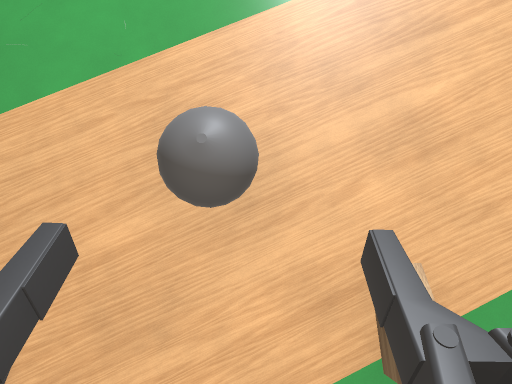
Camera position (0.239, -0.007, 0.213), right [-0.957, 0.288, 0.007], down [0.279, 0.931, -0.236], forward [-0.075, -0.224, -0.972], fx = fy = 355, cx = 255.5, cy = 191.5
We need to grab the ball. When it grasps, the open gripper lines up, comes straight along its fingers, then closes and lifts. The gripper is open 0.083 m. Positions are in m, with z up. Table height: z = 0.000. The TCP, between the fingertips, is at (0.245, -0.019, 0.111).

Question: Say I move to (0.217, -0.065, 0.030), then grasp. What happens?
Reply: A finger hits the ball on the way in.
